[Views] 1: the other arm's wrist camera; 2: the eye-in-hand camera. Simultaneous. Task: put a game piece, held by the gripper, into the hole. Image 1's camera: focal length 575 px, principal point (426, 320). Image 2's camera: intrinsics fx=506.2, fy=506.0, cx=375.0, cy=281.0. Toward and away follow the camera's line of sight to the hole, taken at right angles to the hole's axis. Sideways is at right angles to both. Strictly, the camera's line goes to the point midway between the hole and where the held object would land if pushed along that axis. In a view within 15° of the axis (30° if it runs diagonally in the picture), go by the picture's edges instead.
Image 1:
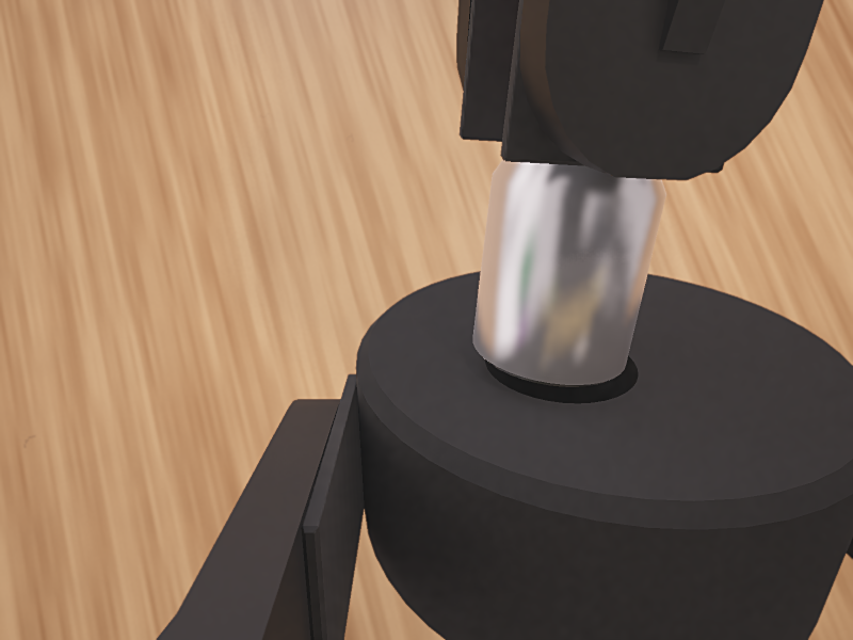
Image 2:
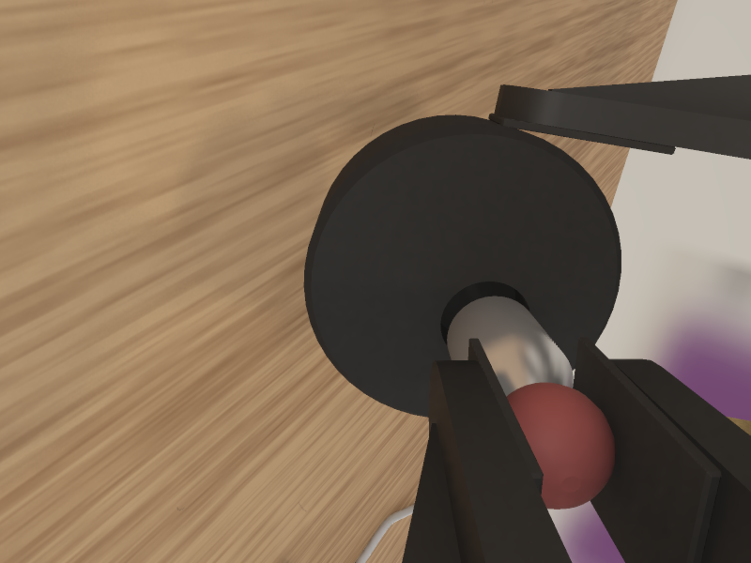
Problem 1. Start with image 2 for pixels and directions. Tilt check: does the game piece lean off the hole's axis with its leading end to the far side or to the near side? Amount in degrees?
5° to the far side
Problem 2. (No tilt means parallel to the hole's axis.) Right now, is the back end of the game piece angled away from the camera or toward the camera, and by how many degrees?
Toward the camera, 5 degrees
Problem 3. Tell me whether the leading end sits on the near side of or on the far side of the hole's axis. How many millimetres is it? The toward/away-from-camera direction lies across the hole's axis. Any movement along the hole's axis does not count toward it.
2.0 mm to the far side
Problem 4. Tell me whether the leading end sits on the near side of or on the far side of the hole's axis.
far side
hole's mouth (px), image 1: (559, 362)
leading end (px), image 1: (547, 351)
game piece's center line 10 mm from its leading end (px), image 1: (563, 258)
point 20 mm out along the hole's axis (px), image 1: (580, 170)
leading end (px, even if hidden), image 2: (491, 337)
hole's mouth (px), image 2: (485, 323)
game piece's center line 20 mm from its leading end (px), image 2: (523, 396)
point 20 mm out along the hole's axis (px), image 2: (516, 388)
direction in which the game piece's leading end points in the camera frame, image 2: [0.00, -0.30, 0.96]
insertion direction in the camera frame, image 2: [-0.02, -0.37, 0.93]
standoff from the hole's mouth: 1.9 mm
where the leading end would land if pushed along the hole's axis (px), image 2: (489, 332)
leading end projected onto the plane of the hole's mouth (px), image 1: (545, 367)
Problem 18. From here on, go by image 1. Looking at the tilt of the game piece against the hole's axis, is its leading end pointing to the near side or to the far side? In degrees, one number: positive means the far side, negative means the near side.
-3
